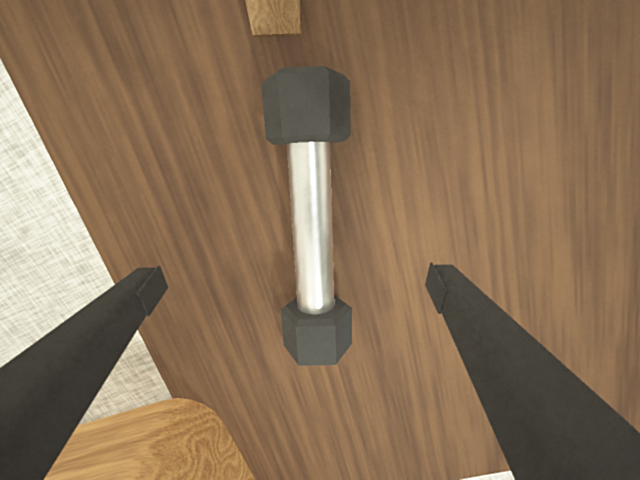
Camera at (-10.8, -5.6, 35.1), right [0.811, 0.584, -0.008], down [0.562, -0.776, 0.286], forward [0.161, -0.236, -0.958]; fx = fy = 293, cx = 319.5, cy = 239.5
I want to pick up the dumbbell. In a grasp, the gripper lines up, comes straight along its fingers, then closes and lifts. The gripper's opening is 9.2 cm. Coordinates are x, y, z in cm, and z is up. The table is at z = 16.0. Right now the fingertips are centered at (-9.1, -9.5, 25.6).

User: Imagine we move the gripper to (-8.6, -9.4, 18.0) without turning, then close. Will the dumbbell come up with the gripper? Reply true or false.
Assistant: true

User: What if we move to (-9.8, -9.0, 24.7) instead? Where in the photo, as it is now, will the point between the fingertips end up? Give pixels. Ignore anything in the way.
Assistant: (290, 246)

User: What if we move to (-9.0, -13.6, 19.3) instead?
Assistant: (267, 285)
